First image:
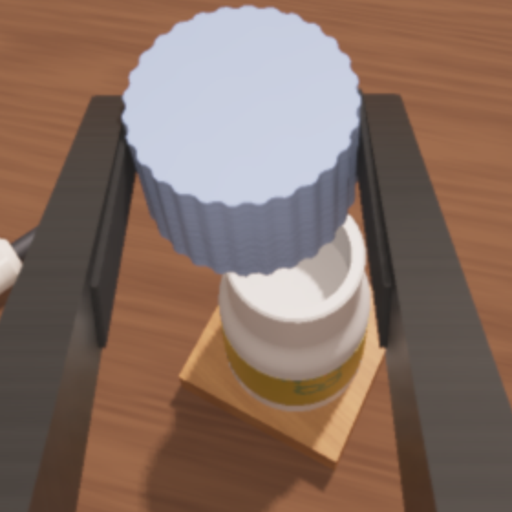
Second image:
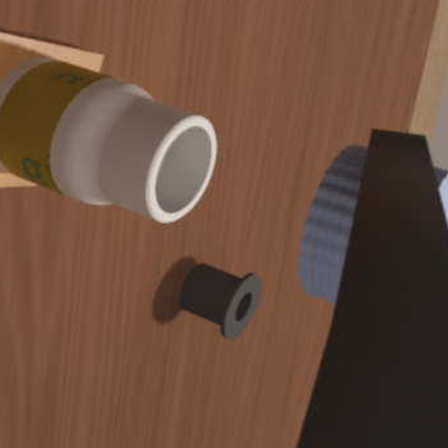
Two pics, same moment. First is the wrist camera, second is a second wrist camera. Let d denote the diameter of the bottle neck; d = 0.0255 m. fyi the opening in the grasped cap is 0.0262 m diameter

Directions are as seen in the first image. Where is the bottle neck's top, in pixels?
(294, 251)

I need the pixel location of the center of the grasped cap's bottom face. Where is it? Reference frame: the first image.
(250, 176)

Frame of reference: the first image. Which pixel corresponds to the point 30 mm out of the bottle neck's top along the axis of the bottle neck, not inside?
(294, 170)

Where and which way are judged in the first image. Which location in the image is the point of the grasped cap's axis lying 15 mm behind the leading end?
(243, 120)

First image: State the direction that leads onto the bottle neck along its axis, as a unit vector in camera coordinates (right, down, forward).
[0.04, 0.63, 0.78]

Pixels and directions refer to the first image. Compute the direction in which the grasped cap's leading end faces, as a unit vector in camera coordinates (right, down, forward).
[0.07, 0.64, 0.76]

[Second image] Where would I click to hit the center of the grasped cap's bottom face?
(334, 218)

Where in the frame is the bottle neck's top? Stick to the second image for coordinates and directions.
(185, 169)

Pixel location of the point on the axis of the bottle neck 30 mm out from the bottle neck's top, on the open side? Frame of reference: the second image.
(301, 211)

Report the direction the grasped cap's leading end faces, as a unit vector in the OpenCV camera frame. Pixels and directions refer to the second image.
[-0.92, -0.26, 0.29]

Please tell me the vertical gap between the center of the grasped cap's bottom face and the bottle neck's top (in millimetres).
40.4

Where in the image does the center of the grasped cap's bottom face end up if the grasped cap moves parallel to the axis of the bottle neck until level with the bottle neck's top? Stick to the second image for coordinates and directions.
(165, 158)

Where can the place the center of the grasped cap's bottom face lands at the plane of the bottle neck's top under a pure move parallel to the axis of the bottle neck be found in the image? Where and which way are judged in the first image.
(258, 287)

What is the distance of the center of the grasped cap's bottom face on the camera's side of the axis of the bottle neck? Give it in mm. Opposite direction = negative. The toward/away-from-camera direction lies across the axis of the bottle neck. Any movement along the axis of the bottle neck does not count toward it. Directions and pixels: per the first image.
6.5

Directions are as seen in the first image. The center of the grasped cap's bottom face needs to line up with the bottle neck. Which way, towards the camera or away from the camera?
Away

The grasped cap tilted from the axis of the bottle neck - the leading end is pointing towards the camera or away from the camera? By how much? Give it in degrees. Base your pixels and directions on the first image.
1 degree towards

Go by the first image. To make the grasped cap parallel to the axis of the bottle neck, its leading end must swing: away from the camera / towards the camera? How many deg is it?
1 degree away

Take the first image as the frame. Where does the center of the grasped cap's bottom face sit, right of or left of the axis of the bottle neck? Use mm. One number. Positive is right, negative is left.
-6.6
